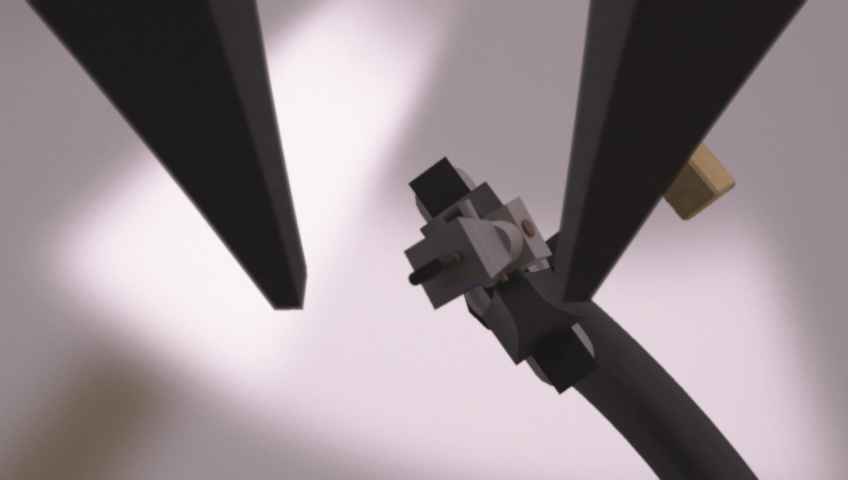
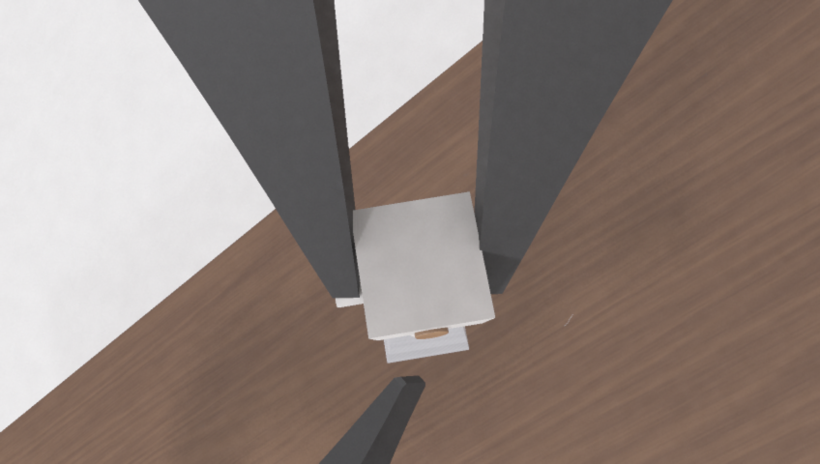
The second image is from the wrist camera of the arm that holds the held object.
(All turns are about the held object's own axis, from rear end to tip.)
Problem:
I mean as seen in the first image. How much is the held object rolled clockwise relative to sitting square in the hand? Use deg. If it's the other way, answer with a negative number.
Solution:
8

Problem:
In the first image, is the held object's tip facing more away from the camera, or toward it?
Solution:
Toward
